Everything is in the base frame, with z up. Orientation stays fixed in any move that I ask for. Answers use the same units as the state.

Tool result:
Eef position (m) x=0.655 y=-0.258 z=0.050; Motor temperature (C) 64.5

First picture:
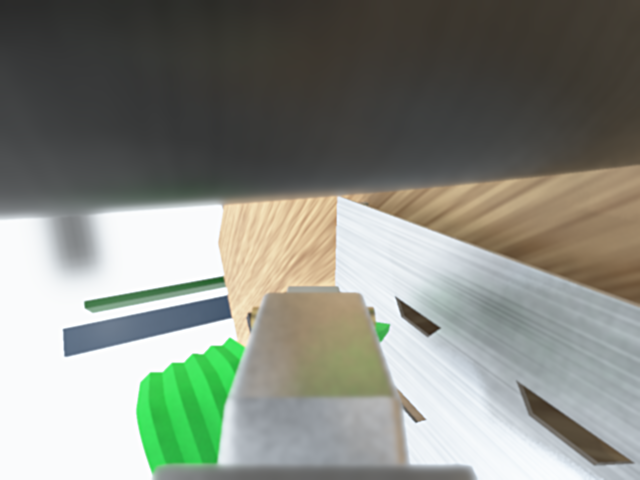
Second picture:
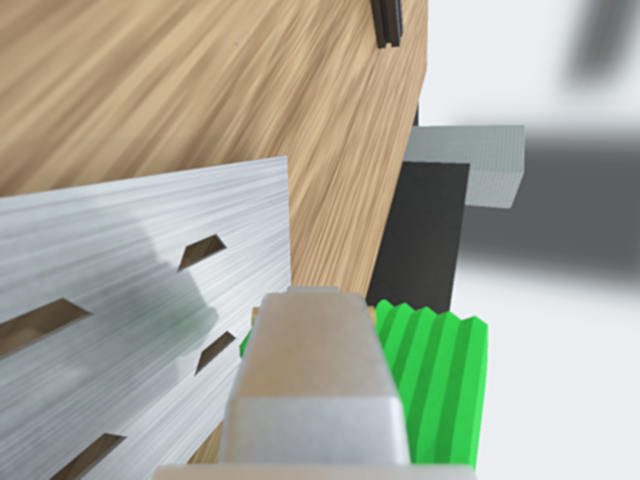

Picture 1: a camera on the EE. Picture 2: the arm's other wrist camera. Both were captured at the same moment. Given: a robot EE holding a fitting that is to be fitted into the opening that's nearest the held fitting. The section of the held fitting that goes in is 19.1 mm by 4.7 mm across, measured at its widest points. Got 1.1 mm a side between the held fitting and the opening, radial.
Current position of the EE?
x=0.655 y=-0.258 z=0.050
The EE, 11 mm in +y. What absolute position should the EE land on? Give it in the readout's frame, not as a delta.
x=0.655 y=-0.247 z=0.050
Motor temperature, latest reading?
64.5 C
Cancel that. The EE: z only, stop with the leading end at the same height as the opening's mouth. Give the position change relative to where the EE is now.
x=0.000 y=0.000 z=-0.010
